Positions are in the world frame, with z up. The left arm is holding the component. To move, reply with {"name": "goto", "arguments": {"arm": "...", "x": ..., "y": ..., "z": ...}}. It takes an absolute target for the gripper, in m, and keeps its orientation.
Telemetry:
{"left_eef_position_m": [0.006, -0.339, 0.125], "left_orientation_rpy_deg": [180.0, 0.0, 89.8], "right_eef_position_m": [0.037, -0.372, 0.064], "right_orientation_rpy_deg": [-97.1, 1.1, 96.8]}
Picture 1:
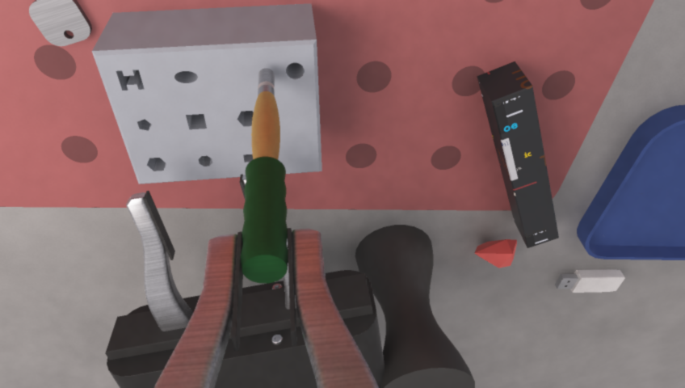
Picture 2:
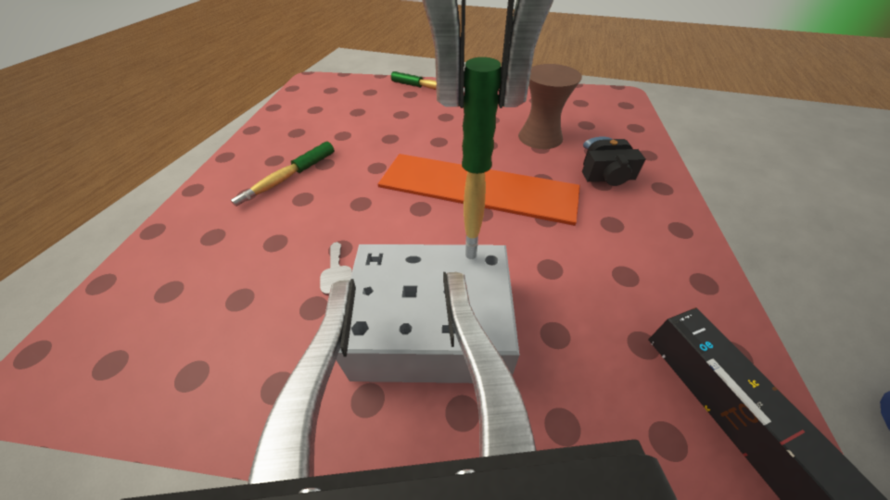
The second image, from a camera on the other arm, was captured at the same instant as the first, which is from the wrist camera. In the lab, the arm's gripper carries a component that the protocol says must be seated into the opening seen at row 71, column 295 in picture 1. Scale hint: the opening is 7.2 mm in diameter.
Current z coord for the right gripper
0.064

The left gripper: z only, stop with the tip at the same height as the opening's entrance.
{"name": "goto", "arguments": {"arm": "left", "x": 0.006, "y": -0.339, "z": 0.122}}

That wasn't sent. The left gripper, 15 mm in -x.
{"name": "goto", "arguments": {"arm": "left", "x": -0.009, "y": -0.339, "z": 0.125}}
